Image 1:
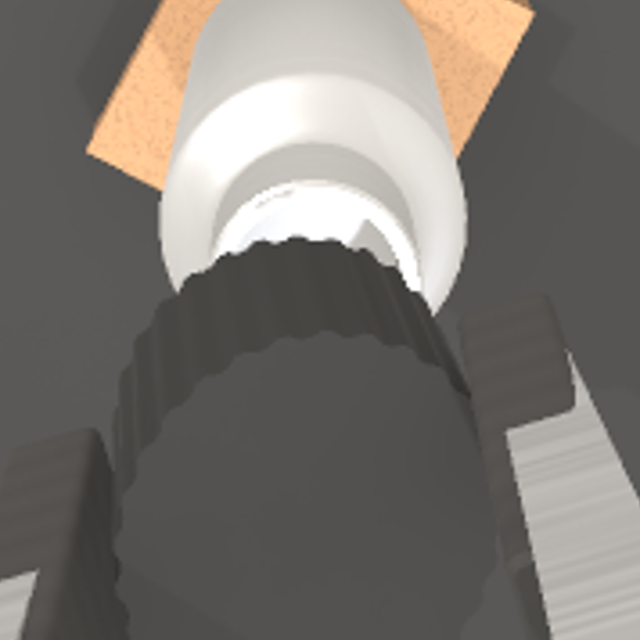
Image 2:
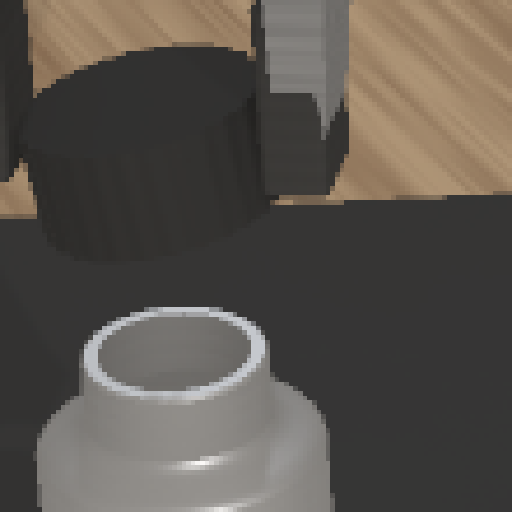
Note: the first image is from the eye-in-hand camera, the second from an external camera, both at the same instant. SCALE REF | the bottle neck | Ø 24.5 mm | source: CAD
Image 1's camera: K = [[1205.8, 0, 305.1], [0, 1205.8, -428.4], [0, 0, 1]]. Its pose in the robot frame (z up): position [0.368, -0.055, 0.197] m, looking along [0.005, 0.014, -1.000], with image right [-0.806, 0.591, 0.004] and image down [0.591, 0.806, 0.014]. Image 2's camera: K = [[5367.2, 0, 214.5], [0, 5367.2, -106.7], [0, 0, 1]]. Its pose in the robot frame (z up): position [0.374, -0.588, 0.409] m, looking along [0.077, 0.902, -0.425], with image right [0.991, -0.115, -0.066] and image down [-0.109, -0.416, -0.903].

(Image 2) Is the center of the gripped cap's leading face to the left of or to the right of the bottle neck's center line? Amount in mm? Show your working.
Leading end at [164, 203], bottle neck at [174, 351]
Gap along the axis ≈ 24.4 mm
Pushed straight on, it lands at [178, 370]
Its miss has a component of 2.4 px to the right
Scale that way ≈ 7.78 px/mm
Offset = 2.4 / 7.78 = 0.3 mm
Final answer: 0.3 mm right

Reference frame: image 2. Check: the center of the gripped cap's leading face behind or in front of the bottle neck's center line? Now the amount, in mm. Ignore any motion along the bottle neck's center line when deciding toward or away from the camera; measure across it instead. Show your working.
Image 2: leading end at [164, 203], bottle neck at [174, 351]
Image 1: leading end at [286, 409], bottle neck at [314, 290]
Let g be the gap along the axis, d the offset away from image 2's camera, and s the offset to the right in image 2
s ≈ 0.3 mm
In image 2 it looks 18.7 mm out along the axis: 0.87 g + 0.5 d = 18.7
In image 1 it looks -2.8 mm across the axis (right is positive): 0.52 d - 0.86 s = -2.8
Solving: g = 24.3 mm, d = -4.9 mm
Final answer: 4.9 mm in front

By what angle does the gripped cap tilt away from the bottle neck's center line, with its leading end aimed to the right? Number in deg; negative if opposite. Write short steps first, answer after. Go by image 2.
Leading end at [164, 203]
10 mm back along its center line: [147, 132]
If it were straight, that would be at [159, 133]
The difference has a component of 12.2 px to the left
At about 7.98 px/mm, that's 12.2 / 7.98 = 1.5 mm
Its back end leans asin(1.5 / 10) = 9° that way, so its leading end points to the right
Final answer: 9

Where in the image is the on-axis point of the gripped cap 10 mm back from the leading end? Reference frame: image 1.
[304, 489]

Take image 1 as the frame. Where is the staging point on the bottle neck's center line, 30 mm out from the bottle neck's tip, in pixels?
[318, 499]

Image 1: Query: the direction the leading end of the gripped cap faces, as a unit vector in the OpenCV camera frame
[-0.17, 0.02, 0.99]

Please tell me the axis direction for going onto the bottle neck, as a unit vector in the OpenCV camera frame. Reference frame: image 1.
[0.00, -0.01, 1.00]

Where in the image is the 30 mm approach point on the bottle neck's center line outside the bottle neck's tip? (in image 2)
[157, 146]

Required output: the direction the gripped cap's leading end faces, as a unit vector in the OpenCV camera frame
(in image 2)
[0.22, 0.90, 0.37]

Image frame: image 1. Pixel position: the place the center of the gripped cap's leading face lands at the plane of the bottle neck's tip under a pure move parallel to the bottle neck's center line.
[289, 255]
